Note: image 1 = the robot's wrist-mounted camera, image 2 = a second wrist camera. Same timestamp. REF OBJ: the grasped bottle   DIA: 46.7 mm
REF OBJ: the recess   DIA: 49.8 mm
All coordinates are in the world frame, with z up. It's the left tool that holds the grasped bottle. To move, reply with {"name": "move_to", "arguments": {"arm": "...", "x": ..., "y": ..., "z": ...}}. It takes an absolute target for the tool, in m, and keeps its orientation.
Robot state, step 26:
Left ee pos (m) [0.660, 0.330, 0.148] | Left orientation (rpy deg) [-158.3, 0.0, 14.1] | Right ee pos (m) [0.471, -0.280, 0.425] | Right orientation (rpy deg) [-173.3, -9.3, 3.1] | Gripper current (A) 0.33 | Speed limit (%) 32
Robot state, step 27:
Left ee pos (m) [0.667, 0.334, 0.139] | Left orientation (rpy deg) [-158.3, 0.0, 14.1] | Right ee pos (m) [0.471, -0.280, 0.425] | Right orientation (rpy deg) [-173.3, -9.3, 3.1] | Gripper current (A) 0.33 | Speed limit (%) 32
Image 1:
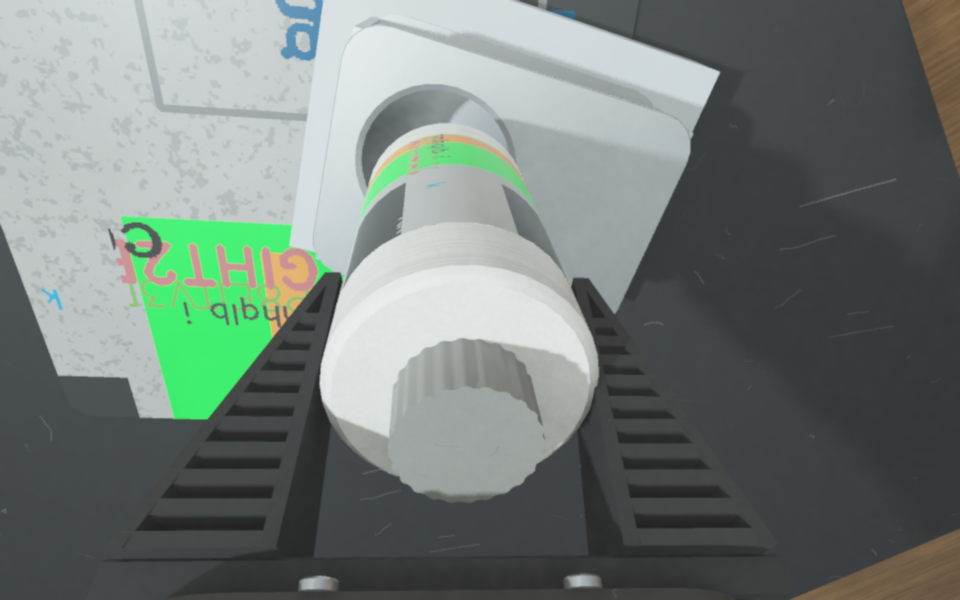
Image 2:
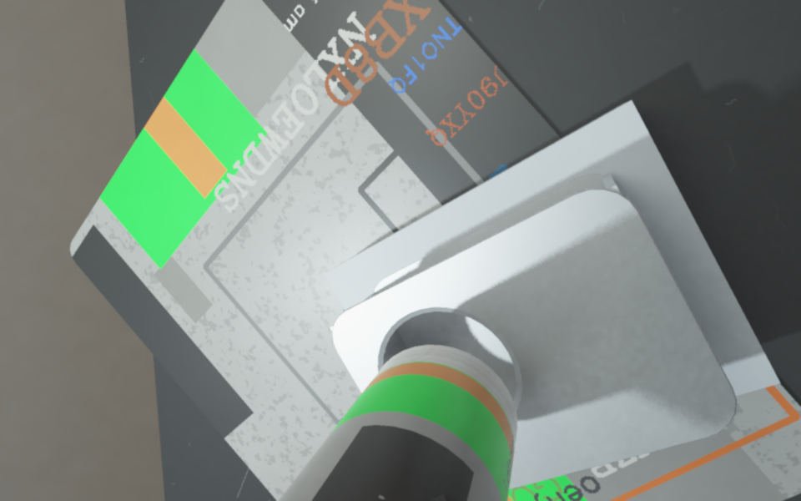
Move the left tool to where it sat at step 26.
{"name": "move_to", "arguments": {"arm": "left", "x": 0.660, "y": 0.330, "z": 0.148}}
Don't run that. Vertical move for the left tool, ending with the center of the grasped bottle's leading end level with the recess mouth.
{"name": "move_to", "arguments": {"arm": "left", "x": 0.667, "y": 0.334, "z": 0.116}}
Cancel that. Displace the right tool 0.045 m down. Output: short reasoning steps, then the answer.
Now at [0.471, -0.280, 0.425]
Move by [0.000, 0.000, -0.045]
x: 0.471 + 0.000 = 0.471
y: -0.280 + 0.000 = -0.280
z: 0.425 - 0.045 = 0.380
Answer: {"name": "move_to", "arguments": {"arm": "right", "x": 0.471, "y": -0.280, "z": 0.380}}
